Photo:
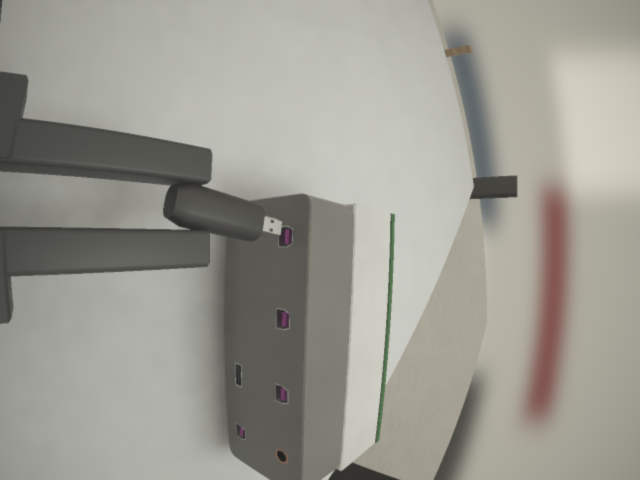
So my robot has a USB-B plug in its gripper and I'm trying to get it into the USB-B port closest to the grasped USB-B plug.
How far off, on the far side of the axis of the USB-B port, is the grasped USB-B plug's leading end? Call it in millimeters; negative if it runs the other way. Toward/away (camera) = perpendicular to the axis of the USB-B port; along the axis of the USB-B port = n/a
-1.0
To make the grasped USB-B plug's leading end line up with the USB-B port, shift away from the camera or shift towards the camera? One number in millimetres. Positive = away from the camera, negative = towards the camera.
+1.0
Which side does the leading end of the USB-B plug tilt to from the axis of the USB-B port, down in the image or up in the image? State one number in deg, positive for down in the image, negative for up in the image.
+6
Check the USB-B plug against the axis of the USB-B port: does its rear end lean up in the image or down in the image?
up
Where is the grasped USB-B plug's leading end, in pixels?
(275, 228)
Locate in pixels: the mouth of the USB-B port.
(285, 236)
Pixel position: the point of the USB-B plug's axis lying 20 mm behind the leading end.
(237, 218)
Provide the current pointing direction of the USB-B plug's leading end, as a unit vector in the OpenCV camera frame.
[0.61, 0.16, 0.77]
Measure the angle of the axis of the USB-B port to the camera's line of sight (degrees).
44
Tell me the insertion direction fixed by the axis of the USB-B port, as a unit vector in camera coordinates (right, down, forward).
[0.61, 0.06, 0.79]
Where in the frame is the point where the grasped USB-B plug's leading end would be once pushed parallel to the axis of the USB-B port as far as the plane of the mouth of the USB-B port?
(288, 230)
